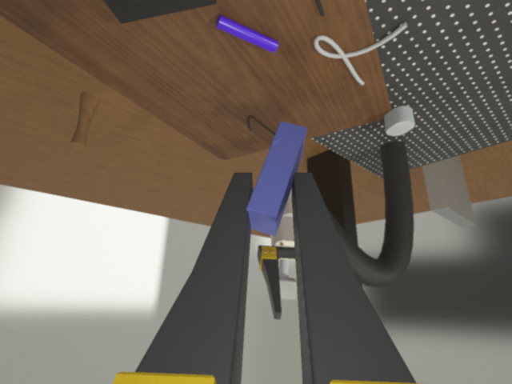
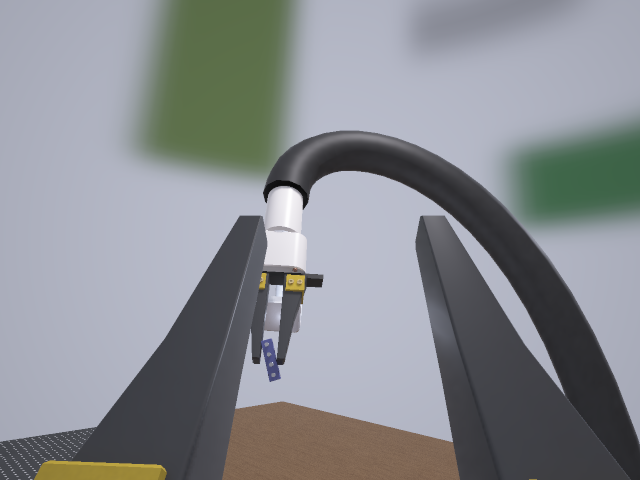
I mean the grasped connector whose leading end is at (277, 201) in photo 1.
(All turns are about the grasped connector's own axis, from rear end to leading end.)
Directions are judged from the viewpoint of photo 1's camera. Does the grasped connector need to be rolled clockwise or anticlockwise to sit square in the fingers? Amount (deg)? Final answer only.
Anticlockwise, 18°
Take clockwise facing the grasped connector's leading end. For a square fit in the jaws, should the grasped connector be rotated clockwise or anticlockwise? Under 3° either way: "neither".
Clockwise
